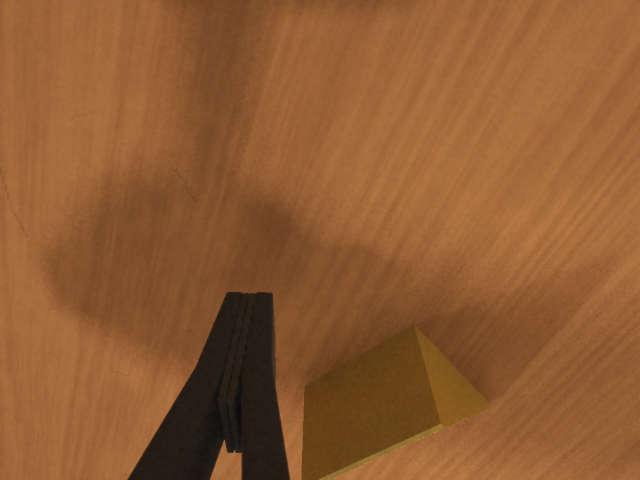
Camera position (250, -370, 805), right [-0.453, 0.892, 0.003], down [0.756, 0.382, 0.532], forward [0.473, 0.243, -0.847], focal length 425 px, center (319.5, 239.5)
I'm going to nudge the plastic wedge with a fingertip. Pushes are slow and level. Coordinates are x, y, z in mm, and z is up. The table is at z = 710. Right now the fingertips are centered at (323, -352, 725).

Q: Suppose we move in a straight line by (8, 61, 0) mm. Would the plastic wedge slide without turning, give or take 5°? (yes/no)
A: no

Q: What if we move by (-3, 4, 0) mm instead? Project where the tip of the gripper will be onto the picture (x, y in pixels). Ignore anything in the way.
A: (272, 315)
